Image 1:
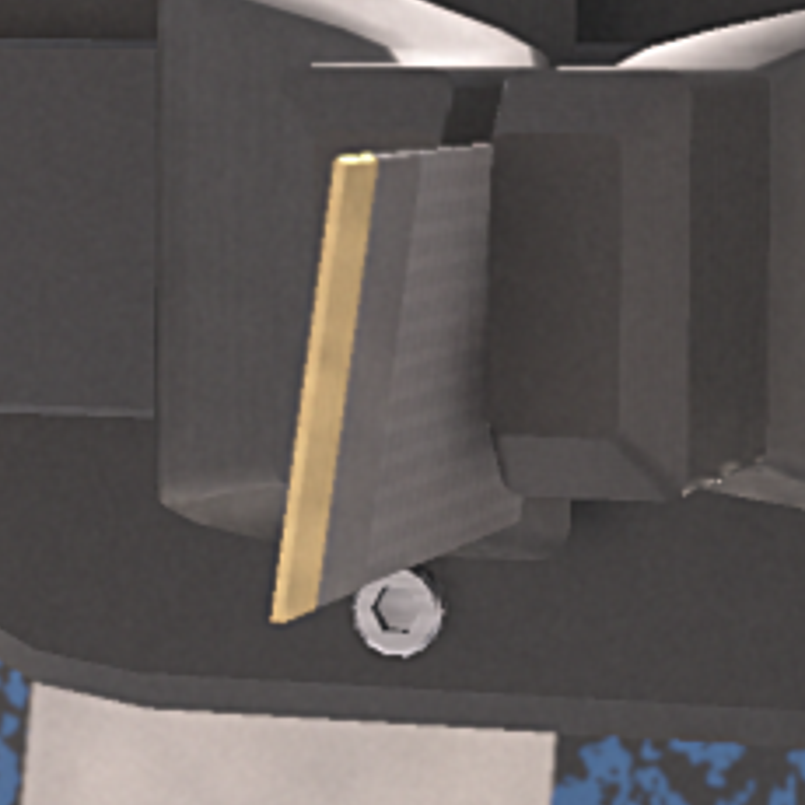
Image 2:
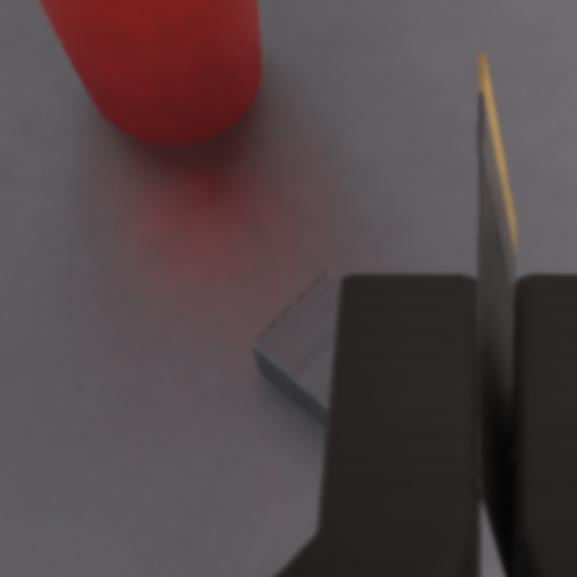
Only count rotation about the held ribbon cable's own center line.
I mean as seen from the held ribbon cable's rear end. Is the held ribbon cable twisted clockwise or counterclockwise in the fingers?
counterclockwise

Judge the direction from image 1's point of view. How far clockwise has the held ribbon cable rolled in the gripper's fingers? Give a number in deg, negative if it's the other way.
7.9
